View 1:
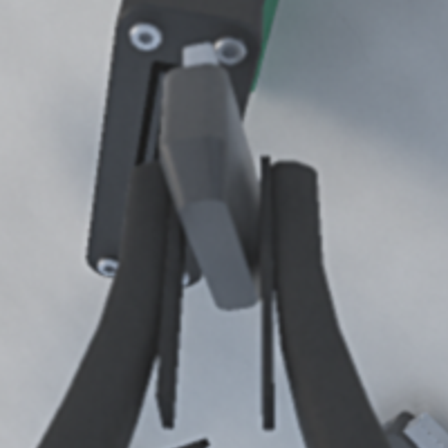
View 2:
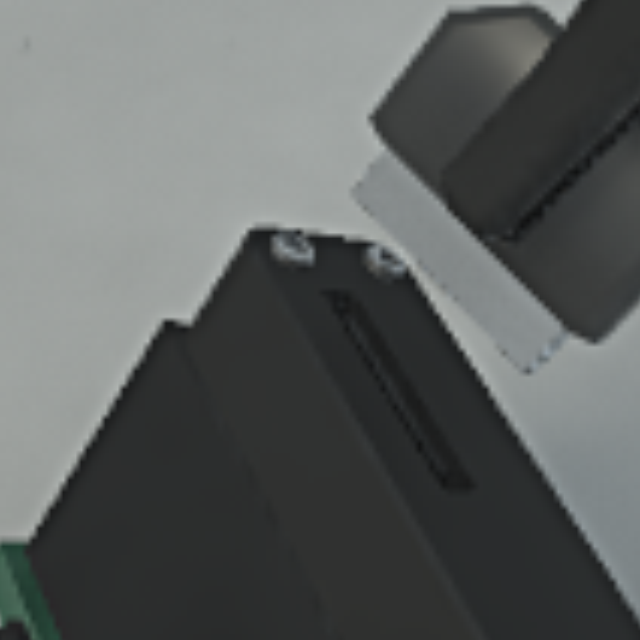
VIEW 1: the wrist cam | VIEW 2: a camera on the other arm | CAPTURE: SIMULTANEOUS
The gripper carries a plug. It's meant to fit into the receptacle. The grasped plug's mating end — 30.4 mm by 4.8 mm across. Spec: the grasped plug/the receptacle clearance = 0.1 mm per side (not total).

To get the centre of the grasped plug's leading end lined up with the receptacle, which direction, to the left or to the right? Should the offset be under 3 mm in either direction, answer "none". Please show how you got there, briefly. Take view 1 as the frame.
Leading end at [218, 112], receptacle at [155, 126]
Gap along the axis ≈ 6.5 mm
Pushed straight in, it lands at [220, 88]
Its miss has a component of 60.5 px to the right
Scale that way ≈ 5.58 px/mm
Offset = 60.5 / 5.58 = 10.8 mm
=> Left
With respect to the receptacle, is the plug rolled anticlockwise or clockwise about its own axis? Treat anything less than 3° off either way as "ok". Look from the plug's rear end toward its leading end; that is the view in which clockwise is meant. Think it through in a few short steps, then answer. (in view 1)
Across its leading end, its midline runs from [205, 114] to [232, 110]
Matched to the receptacle, that would run from [204, 110] to [233, 114]
So it's rolled about 23° anticlockwise
=> Anticlockwise
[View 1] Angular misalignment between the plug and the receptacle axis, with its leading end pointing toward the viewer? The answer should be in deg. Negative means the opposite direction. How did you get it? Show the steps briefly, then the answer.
If it were straight, the plug would be seen about 42° from end-on
It's seen about 43° from end-on
Its rear end leans 43 - 42 = 1° away from the viewer, so its leading end points toward the viewer
=> 1
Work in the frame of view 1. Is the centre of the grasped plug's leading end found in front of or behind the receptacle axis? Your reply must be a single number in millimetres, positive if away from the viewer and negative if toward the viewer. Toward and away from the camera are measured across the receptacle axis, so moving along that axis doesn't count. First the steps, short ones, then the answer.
View 1: leading end at [218, 112], receptacle at [155, 126]
View 2: leading end at [444, 280], receptacle at [397, 387]
Let g be the gap along the axis, d the offset away from view 1's camera, and s the offset to the right in view 1
s ≈ 10.8 mm
In view 1 it looks -4.1 mm out along the axis: 0.68 g + 0.73 d - 0.04 s = -4.1
In view 2 it looks 13.4 mm out along the axis: 0.86 g - 0.29 d + 0.43 s = 13.4
Solving: g = 6.5 mm, d = -11.0 mm
=> -11.0
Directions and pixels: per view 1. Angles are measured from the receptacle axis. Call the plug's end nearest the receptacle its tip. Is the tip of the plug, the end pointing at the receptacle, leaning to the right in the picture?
No
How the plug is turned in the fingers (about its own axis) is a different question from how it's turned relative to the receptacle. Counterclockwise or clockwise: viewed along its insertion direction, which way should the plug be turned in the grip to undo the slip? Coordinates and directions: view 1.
It should be turned clockwise in the grip.
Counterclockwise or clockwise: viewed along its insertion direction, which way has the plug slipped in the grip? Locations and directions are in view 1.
It has slipped counterclockwise in the grip.
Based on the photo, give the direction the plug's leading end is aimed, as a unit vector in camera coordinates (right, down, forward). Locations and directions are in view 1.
[0.01, -0.63, 0.78]
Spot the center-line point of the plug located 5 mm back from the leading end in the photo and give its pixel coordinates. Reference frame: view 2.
[469, 250]
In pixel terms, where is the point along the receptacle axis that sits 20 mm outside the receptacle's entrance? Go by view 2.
[495, 255]
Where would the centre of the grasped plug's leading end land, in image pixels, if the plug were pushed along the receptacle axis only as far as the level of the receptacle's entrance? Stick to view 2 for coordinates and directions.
[416, 319]
